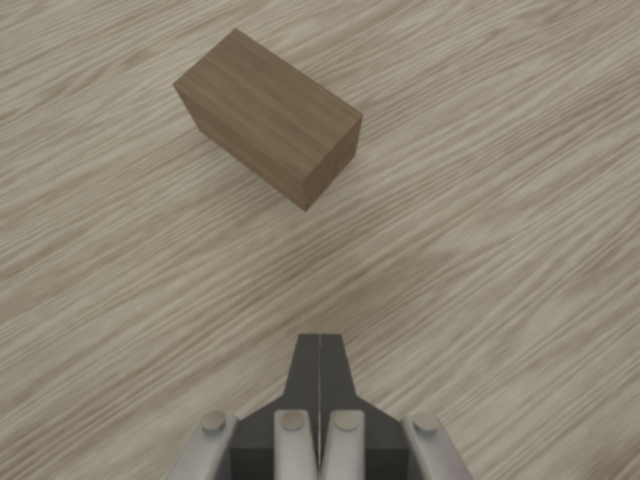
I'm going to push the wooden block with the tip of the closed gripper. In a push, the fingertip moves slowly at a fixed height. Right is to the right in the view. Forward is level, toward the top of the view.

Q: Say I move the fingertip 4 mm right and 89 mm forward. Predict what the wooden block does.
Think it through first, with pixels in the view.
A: The push goes from (319, 365) to (330, 114).
In the view, it goes mostly up.
The center of mass is at (271, 123). Projected to the push's height, it's at (269, 114).
The push's line passes right of the center of mass.
Pushing up, right of the center of mass, turns it counterclockwise.
Answer: It slides, and turns counterclockwise by about 30° (seen from above).

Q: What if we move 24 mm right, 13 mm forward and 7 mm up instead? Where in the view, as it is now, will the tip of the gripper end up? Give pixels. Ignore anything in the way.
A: (400, 318)

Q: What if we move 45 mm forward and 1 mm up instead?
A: (319, 224)
